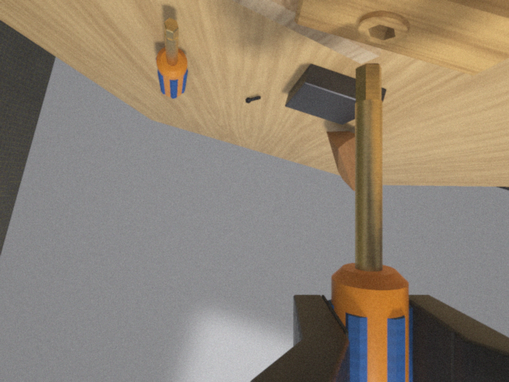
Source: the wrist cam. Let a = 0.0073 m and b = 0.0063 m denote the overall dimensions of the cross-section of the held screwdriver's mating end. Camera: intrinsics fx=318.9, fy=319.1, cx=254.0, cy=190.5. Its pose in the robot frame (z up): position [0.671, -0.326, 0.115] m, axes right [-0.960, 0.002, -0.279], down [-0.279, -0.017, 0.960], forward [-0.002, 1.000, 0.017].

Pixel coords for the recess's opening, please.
[381, 32]
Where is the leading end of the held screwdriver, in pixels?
[368, 67]
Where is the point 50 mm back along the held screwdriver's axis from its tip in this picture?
[368, 245]
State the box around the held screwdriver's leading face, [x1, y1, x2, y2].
[357, 63, 379, 70]
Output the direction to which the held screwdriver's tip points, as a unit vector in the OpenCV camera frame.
[0.00, -1.00, 0.00]
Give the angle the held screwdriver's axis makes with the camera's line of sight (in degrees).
70 degrees
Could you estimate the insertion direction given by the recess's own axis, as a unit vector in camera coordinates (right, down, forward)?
[0.28, -0.96, -0.02]
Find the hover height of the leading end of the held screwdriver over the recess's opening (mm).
10.2 mm
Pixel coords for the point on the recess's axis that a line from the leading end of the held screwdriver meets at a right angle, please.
[371, 68]
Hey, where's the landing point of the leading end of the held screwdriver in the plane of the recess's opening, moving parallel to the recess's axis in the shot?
[378, 31]
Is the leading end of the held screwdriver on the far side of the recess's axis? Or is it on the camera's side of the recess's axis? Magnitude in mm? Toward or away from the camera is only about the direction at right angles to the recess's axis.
camera's side, 0.2 mm
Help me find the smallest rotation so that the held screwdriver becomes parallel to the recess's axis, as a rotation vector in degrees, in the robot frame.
[-1, 16, 0]
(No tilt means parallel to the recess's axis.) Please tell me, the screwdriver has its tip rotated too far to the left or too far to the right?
Too far to the left.
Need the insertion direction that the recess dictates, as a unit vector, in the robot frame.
[0.00, 0.00, -1.00]
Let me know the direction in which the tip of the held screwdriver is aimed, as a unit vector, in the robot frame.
[0.28, 0.02, -0.96]
